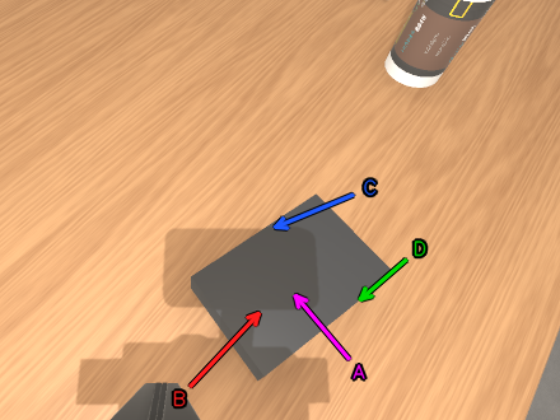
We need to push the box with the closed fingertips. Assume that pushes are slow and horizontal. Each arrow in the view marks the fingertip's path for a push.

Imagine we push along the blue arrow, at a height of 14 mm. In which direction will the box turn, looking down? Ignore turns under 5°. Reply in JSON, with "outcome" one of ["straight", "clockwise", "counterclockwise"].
{"outcome": "counterclockwise"}
